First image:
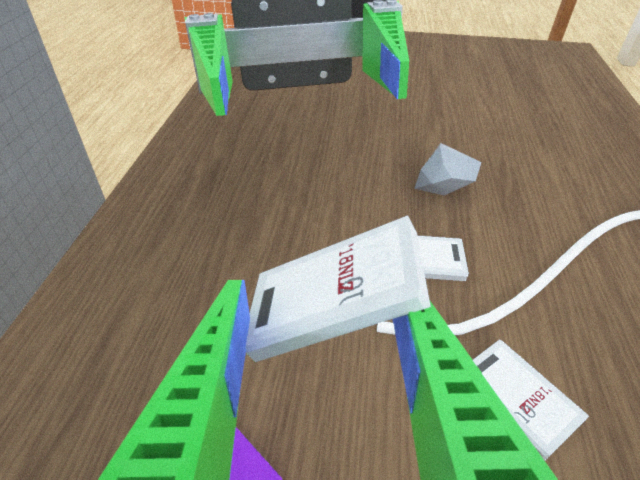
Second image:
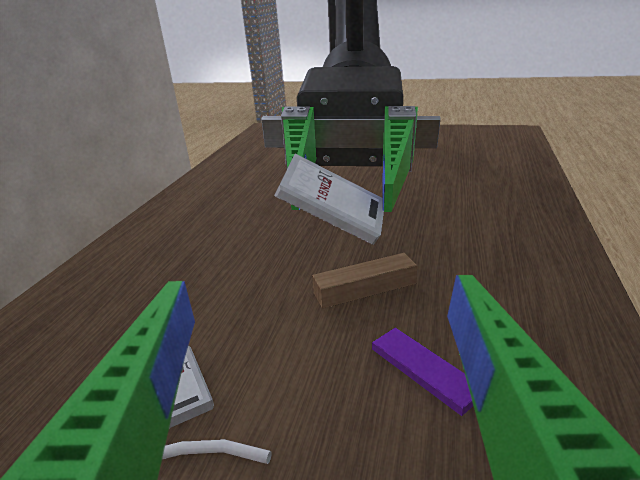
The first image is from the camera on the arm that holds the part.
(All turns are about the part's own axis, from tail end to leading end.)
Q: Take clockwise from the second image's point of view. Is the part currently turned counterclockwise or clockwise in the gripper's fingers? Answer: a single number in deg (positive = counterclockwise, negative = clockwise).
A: -28

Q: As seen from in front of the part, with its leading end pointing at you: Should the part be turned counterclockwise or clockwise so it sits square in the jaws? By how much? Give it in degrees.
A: 28 degrees counterclockwise

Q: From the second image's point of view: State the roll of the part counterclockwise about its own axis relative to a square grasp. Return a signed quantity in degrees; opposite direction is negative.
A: -28

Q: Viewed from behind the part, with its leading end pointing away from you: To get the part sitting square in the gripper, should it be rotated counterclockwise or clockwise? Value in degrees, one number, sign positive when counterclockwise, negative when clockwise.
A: -28
